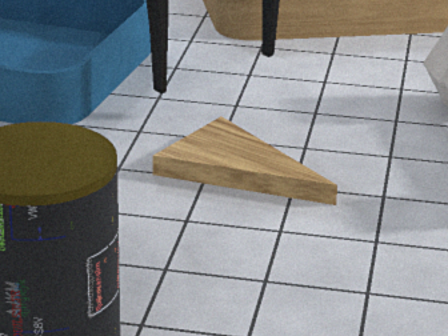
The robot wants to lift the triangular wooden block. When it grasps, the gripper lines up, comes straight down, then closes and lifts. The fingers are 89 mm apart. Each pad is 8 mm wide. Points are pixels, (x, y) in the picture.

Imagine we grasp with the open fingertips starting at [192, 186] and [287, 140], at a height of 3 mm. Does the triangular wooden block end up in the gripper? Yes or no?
Yes
